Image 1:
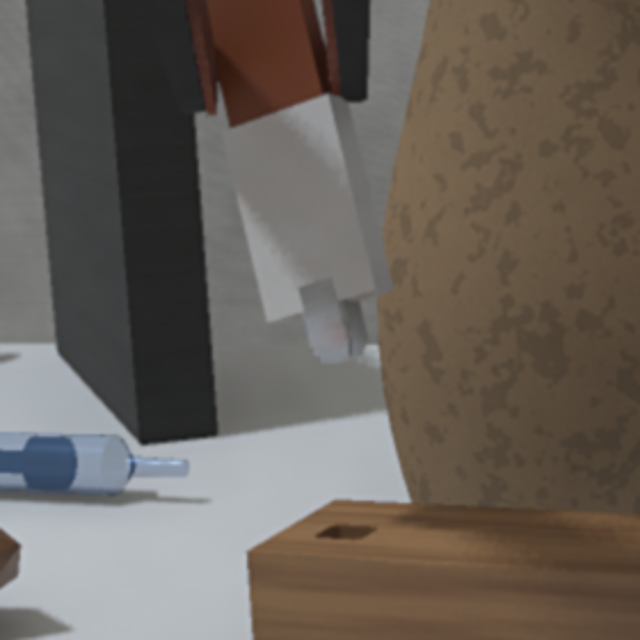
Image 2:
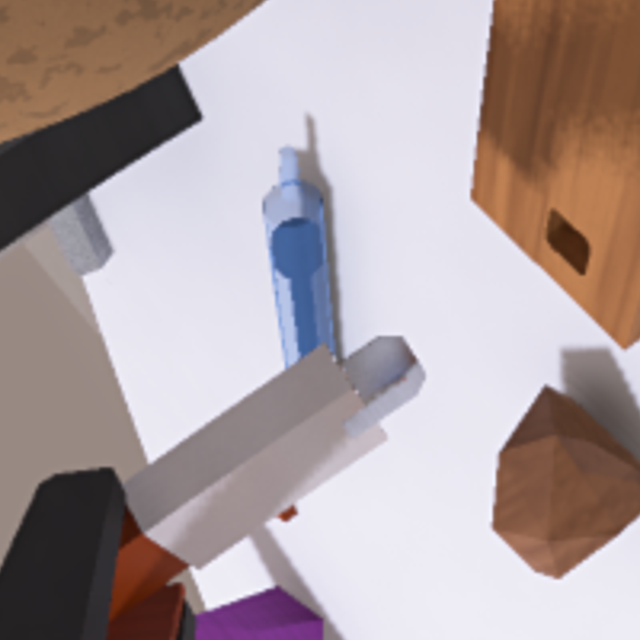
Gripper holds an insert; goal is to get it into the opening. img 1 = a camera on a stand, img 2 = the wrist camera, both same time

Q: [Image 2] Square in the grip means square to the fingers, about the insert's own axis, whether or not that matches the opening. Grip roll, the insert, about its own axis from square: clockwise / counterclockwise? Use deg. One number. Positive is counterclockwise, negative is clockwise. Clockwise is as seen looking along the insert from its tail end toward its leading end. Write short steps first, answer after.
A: Across its leading end, its midline runs from (405, 341) to (424, 369)
Square in the fingers, that would run from (407, 344) to (421, 366)
So it's rolled about 22° clockwise
Answer: -22

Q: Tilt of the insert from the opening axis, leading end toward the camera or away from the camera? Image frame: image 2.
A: Toward

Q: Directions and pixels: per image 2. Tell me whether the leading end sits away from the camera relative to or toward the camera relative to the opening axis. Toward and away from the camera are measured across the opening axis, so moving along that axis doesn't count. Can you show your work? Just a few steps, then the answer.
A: Image 2: leading end at (414, 355), opening at (567, 242)
Image 1: leading end at (343, 359), opening at (346, 532)
Let g be the gap along the axis, d the offset away from image 2's camera, and s the offset downward in image 2
s ≈ 0.6 mm
In image 2 it looks 18.9 mm out along the axis: 0.89 g + 0.46 d = 18.9
In image 1 it looks 0.9 mm across the axis (right is positive): -0.66 d - 0.75 s = 0.9
Solving: g = 22.3 mm, d = -2.0 mm
Answer: Toward
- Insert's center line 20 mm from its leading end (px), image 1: (305, 202)
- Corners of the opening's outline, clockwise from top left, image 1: (311, 537), (333, 524), (381, 526), (360, 540)
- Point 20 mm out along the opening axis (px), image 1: (337, 375)
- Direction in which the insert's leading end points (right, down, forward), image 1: [0.23, 0.97, -0.07]
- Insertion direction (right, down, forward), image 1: [0.07, 0.98, 0.21]
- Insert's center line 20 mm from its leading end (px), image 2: (249, 467)
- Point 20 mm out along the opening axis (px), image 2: (423, 342)
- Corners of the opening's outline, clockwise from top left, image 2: (550, 204), (592, 244), (584, 279), (544, 240)
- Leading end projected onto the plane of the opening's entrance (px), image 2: (577, 241)
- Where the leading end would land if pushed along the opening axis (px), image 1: (354, 535)
